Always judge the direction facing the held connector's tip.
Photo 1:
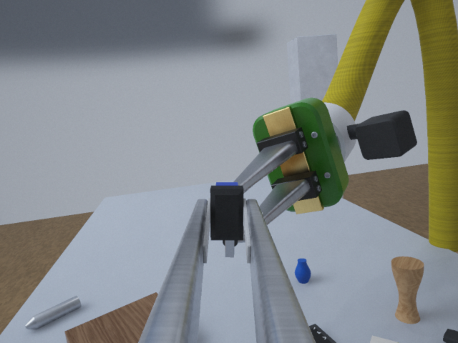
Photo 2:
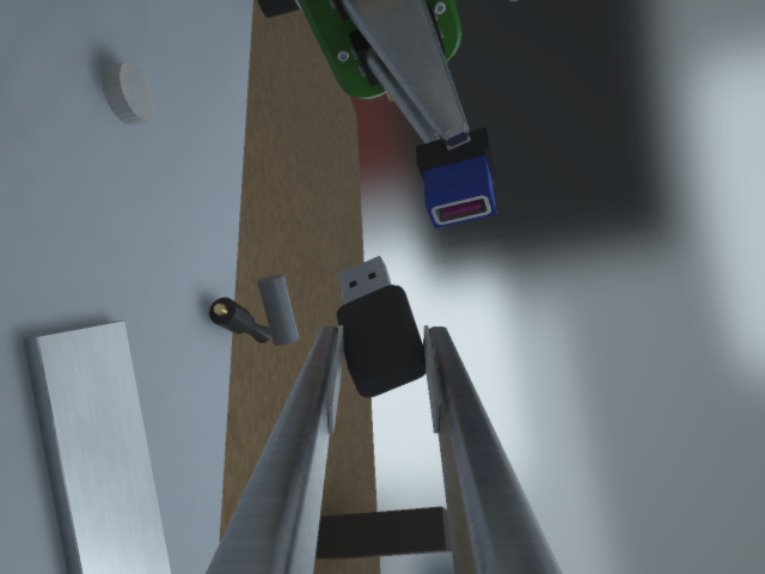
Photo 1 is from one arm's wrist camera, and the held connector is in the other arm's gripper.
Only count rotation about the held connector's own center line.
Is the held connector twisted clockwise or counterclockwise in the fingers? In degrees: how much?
22° clockwise
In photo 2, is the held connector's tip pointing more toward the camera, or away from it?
away
